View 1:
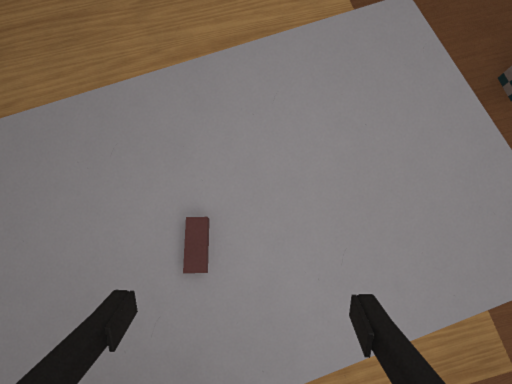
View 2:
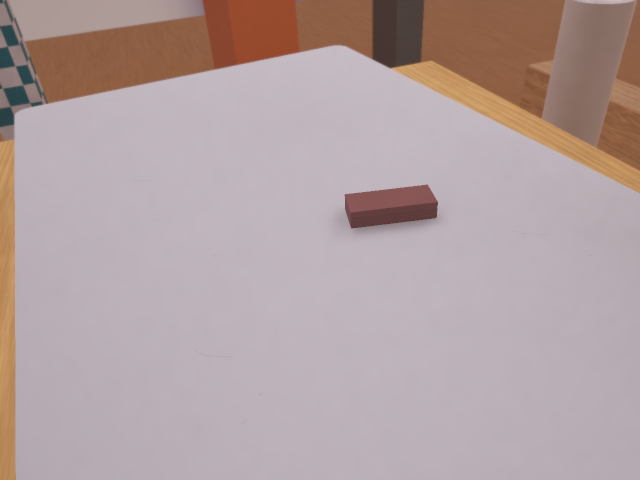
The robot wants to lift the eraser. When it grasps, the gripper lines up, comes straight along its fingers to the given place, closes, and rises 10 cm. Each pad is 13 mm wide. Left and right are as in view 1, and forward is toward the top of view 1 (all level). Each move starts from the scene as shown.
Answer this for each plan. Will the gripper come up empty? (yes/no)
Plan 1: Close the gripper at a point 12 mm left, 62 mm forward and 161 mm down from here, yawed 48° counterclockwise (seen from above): yes
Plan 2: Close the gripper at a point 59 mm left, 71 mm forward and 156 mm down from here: no
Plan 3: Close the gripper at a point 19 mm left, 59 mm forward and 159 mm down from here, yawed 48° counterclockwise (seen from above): yes
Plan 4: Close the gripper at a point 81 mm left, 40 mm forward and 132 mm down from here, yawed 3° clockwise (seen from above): yes
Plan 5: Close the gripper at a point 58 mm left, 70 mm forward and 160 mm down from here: no
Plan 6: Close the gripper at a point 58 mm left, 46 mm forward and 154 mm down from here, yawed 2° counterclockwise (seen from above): no
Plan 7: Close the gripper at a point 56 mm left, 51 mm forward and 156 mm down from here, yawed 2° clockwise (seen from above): no
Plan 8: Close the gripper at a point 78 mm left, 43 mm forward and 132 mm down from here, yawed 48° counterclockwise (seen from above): yes
